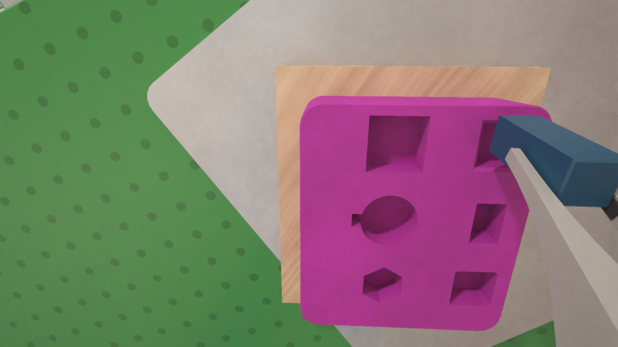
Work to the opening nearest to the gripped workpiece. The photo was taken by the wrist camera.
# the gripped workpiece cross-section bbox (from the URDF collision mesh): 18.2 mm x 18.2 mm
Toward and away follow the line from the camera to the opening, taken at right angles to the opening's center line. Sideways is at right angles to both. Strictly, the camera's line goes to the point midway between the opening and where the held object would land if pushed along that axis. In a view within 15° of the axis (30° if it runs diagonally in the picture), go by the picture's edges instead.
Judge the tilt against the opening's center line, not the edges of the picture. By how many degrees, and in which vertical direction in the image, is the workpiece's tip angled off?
8° up
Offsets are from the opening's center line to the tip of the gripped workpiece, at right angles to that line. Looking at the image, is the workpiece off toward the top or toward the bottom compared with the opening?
It's off toward the top of the image.
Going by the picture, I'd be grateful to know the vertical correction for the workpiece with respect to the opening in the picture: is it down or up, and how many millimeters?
Down, 7.4 mm
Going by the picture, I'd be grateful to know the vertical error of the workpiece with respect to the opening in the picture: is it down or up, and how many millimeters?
Up, 7.4 mm
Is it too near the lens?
Yes
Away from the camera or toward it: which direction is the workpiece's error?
Toward the camera.
